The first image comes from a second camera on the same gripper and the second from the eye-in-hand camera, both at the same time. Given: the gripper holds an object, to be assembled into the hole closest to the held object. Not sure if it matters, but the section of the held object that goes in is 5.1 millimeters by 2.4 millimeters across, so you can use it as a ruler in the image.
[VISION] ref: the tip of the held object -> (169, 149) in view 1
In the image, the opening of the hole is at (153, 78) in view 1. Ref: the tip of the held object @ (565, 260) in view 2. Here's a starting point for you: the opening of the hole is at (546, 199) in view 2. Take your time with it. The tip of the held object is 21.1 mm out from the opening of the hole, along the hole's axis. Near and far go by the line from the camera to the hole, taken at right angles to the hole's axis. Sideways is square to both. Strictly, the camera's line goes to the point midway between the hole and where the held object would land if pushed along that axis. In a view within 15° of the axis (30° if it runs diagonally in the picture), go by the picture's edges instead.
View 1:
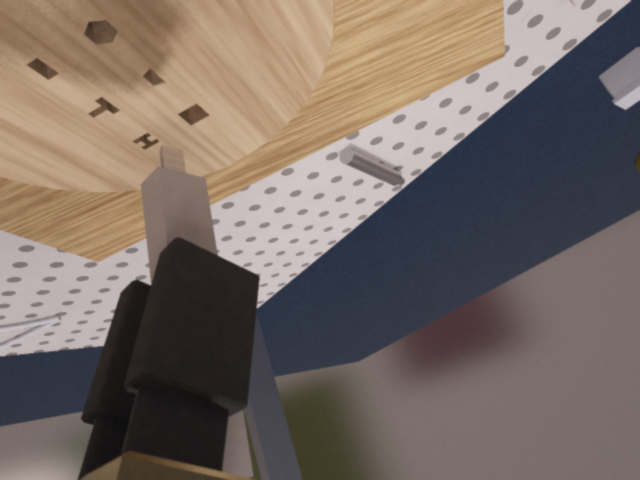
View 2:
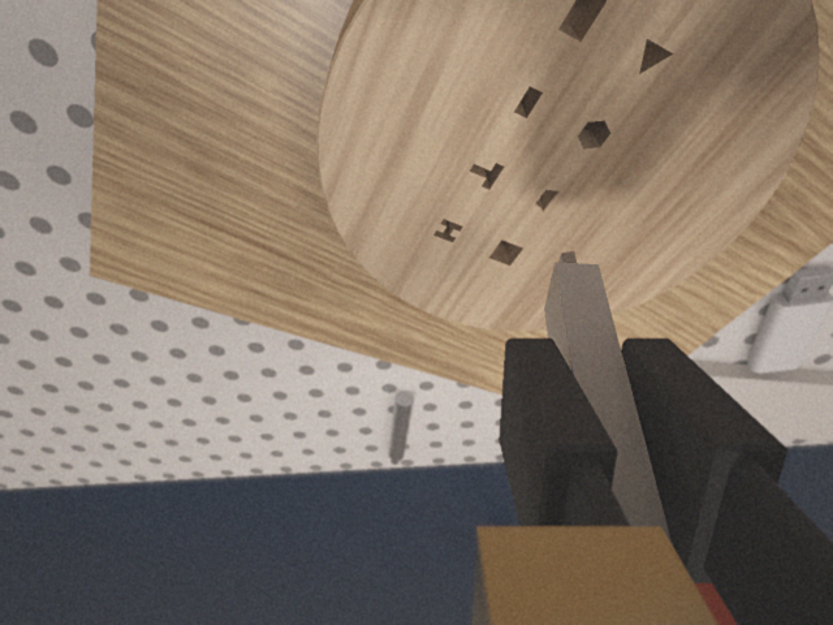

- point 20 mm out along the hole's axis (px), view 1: (168, 145)
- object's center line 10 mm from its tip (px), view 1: (174, 189)
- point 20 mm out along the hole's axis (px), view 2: (563, 257)
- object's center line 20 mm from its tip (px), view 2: (579, 335)
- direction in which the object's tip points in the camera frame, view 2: [0.09, -0.69, 0.72]
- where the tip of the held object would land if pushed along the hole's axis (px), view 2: (546, 199)
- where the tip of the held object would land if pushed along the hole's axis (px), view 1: (153, 78)
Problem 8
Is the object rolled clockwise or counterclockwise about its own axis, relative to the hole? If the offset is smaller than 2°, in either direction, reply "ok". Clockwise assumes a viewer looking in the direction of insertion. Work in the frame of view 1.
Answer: counterclockwise
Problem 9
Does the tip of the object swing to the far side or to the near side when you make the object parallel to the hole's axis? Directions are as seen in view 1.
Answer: far side
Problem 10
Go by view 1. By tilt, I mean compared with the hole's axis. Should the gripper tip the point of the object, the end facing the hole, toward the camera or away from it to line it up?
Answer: Away from it
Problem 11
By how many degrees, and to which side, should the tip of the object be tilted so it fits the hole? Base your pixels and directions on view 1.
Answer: 4° to the left
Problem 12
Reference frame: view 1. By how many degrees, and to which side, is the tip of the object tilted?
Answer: 4° to the right
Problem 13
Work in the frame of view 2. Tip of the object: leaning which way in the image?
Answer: Right
